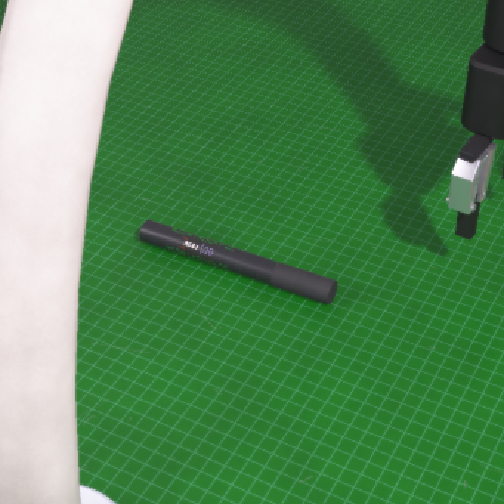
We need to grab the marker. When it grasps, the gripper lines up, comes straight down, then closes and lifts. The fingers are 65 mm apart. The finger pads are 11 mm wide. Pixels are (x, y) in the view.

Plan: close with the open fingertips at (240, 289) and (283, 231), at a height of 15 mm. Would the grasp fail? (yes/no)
yes
